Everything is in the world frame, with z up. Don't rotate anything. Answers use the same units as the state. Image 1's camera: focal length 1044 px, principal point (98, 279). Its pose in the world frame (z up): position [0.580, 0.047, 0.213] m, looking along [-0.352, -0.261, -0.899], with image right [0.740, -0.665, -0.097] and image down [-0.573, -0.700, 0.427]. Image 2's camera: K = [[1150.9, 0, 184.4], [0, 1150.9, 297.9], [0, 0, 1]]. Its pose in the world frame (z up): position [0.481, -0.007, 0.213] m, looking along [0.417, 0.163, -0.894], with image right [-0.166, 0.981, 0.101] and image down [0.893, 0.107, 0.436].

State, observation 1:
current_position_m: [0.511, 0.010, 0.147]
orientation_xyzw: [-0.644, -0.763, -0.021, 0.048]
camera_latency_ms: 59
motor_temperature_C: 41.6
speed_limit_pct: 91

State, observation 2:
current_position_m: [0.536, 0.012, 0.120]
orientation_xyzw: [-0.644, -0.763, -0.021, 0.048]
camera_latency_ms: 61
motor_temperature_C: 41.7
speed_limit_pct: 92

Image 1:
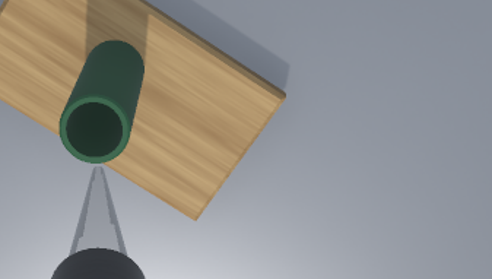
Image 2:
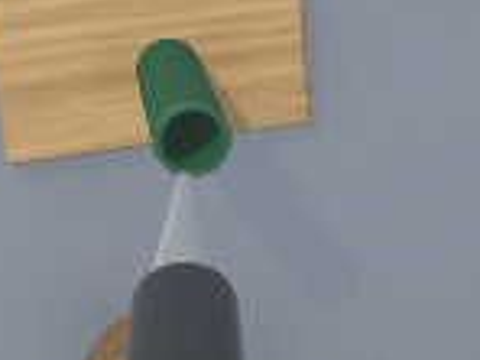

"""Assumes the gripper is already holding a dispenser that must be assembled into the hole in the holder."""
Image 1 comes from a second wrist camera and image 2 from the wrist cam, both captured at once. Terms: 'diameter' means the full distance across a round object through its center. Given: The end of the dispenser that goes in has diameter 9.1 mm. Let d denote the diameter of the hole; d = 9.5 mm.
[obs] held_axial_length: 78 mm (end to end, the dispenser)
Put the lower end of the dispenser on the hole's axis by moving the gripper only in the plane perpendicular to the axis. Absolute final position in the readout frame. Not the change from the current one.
[0.535, 0.015, 0.120]
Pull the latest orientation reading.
[-0.644, -0.763, -0.021, 0.048]
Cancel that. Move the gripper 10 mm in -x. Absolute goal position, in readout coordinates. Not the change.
[0.526, 0.012, 0.120]
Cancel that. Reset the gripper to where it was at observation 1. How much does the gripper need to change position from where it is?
[-0.025, -0.002, 0.027]
